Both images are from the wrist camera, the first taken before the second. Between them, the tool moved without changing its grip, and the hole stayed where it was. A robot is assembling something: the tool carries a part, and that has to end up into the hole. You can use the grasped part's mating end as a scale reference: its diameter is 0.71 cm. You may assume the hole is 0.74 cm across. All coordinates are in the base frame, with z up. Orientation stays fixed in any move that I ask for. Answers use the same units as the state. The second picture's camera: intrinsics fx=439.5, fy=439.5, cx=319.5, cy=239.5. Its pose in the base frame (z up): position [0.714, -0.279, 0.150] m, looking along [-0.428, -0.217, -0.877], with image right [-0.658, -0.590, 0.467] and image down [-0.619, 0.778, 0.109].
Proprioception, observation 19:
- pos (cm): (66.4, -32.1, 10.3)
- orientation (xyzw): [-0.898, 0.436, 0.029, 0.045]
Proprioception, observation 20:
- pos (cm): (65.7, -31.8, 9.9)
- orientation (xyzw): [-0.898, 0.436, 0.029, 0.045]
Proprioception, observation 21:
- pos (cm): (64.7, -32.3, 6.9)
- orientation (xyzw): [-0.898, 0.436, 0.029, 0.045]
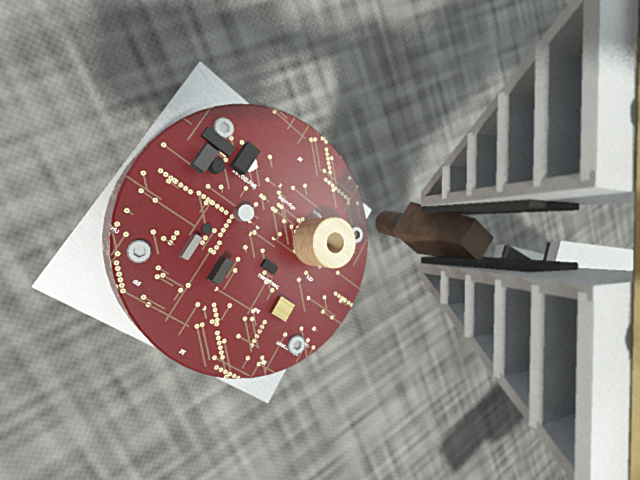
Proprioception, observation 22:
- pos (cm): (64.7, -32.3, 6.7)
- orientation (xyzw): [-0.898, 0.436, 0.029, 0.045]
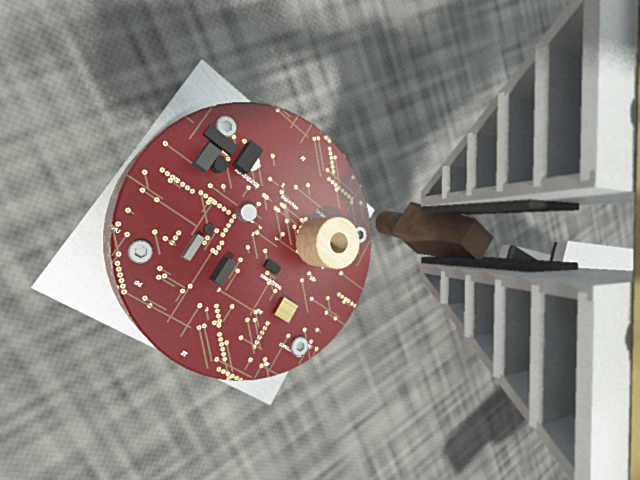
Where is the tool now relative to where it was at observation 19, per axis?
(-1.7, -0.2, -3.6)

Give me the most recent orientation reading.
[-0.898, 0.436, 0.029, 0.045]

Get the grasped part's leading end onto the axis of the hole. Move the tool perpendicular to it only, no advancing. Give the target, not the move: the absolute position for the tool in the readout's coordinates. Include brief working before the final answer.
Now at (64.7, -32.3, 6.7)
Move by (-0.4, 0.5, 0.1)
x: 64.7 - 0.4 = 64.3
y: -32.3 + 0.5 = -31.8
z: 6.7 + 0.1 = 6.8
=> (64.3, -31.8, 6.8)
